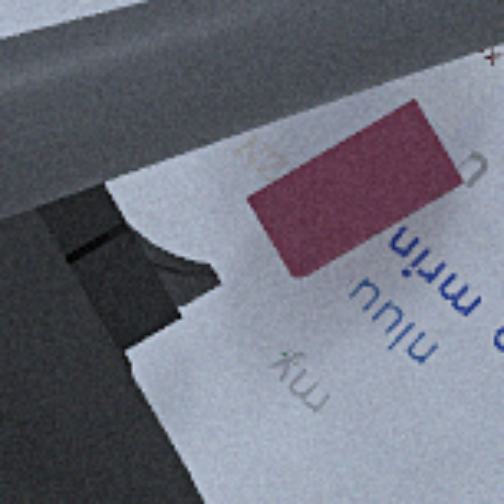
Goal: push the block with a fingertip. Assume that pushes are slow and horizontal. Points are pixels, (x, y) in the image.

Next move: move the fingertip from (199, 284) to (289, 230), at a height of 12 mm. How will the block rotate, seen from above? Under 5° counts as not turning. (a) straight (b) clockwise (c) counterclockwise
a
